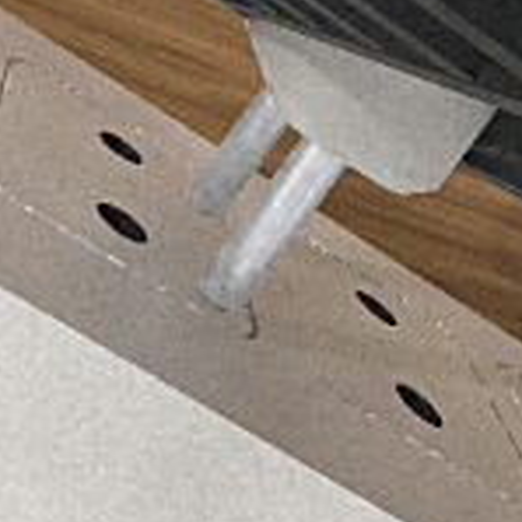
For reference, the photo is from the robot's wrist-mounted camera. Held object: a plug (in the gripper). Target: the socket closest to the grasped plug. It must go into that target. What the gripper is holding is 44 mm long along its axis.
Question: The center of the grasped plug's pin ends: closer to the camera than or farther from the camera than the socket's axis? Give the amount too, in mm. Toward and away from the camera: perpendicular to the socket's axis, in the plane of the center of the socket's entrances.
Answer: closer, 6 mm
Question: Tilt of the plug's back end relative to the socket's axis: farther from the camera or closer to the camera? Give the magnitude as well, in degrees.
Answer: closer, 1°
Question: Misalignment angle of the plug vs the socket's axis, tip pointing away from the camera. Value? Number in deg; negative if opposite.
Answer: 1
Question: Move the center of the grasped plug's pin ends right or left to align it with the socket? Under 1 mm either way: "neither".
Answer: left
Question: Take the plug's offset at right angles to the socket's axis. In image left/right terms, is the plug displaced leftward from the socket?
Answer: No
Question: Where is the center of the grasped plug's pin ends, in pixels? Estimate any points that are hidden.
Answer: (209,249)
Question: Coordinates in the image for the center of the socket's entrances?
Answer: (121,182)
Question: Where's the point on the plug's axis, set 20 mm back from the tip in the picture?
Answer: (332,77)
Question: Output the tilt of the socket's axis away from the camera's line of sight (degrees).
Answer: 72°
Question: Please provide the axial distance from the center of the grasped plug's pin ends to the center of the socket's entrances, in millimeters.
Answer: 2 mm
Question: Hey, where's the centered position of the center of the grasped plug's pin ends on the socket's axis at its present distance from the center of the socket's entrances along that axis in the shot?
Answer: (132,167)
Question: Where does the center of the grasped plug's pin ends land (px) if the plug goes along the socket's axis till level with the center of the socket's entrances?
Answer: (197,265)
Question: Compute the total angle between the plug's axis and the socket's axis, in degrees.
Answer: 1°
